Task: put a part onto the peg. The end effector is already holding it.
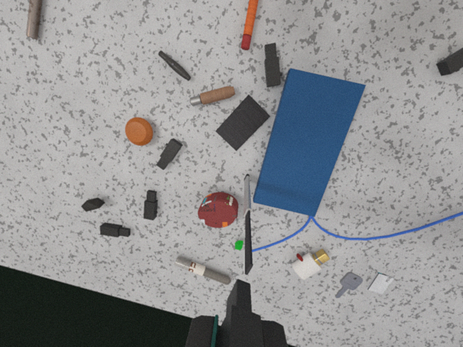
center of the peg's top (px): [248, 270]
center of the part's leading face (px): [238, 291]
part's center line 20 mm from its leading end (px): [237, 343]
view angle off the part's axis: 44.8°
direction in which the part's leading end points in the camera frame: [0.06, -0.22, 0.97]
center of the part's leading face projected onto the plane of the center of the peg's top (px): [239, 258]
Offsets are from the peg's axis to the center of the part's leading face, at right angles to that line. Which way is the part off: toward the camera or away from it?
Toward the camera, 7 mm.
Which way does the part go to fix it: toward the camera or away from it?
Away from the camera, 7 mm.
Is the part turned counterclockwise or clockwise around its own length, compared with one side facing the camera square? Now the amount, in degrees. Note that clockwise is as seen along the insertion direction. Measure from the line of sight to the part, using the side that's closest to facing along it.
clockwise, 21.8°
